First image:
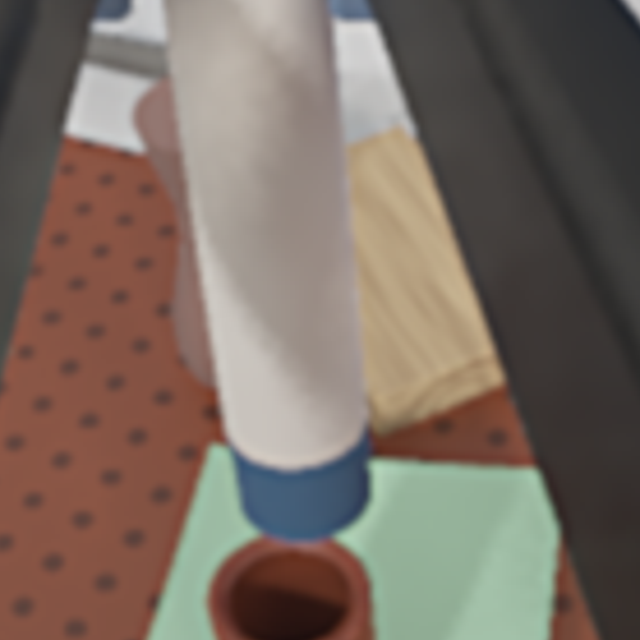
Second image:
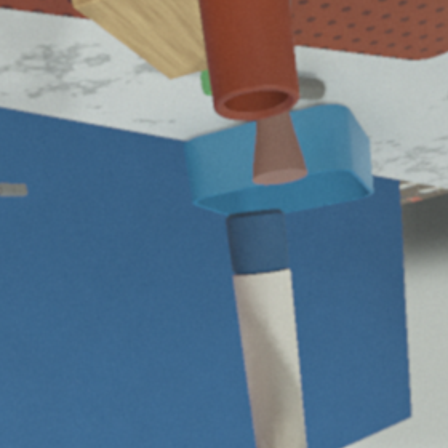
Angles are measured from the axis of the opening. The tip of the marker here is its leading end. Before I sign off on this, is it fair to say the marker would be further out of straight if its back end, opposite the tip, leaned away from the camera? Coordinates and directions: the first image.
Yes
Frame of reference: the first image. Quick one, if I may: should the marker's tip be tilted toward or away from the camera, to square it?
Away
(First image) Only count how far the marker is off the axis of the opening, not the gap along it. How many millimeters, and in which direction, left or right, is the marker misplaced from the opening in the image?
3.4 mm, right
